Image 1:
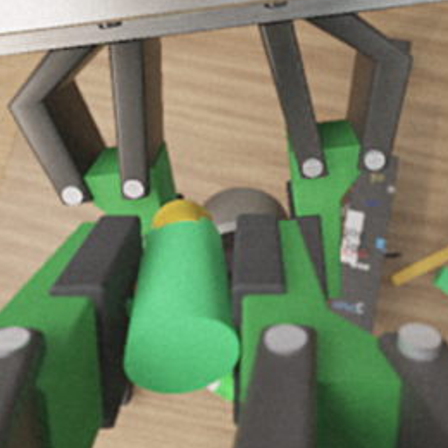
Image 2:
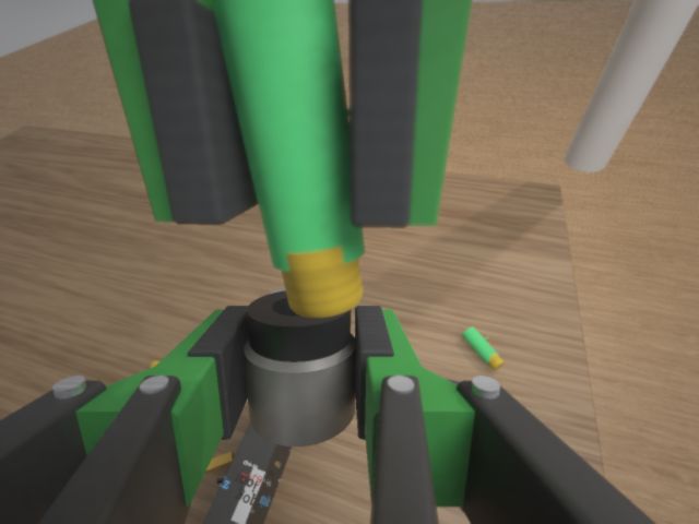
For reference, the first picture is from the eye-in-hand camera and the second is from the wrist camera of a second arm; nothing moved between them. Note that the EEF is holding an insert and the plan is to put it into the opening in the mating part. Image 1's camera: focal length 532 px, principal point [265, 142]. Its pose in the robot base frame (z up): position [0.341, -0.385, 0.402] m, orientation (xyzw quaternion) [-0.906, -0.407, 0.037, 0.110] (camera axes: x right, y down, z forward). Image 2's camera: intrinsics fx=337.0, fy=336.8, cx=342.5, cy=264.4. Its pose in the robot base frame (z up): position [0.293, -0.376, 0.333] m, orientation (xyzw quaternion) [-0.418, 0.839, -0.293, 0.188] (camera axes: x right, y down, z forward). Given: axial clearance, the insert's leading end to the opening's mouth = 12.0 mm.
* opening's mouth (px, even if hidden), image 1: [240, 293]
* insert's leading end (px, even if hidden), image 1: [182, 227]
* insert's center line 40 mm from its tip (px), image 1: [182, 335]
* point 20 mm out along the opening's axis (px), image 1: [238, 350]
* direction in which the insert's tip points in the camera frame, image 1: [-0.15, -0.24, 0.96]
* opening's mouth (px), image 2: [299, 305]
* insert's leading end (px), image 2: [326, 299]
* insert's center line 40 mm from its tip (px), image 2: [279, 34]
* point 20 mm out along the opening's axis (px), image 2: [297, 230]
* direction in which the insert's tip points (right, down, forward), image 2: [0.14, 0.92, 0.36]
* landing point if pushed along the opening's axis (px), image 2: [327, 360]
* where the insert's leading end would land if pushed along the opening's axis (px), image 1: [188, 200]
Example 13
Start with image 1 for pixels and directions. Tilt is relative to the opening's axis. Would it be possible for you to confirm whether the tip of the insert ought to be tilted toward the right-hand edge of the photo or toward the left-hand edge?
It ought to be tilted toward the right-hand edge.
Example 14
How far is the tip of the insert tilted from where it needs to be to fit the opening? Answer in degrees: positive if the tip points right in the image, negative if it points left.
-6°
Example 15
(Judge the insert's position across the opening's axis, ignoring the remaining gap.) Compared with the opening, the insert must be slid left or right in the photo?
Right
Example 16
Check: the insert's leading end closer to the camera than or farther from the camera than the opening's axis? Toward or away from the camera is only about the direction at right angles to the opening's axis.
closer
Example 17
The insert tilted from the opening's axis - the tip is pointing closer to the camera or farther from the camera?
farther
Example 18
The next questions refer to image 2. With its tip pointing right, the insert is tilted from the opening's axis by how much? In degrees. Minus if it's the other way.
+9
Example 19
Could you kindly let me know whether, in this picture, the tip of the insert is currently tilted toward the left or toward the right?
The tip is tilted toward the right.
